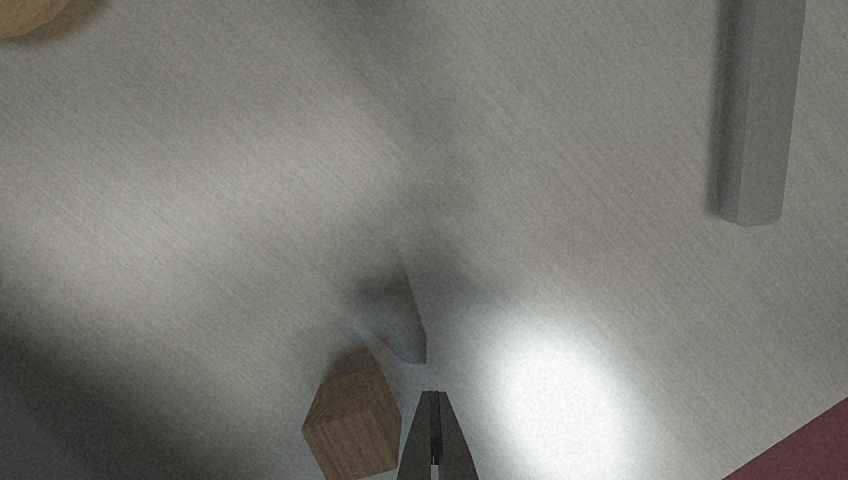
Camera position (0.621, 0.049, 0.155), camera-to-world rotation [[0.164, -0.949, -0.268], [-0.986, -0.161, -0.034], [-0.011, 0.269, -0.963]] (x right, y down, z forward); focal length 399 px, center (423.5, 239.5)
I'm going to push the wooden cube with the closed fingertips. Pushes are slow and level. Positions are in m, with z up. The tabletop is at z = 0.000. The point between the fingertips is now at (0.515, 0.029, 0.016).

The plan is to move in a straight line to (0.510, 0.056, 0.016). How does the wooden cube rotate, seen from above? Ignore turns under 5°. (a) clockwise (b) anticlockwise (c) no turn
b
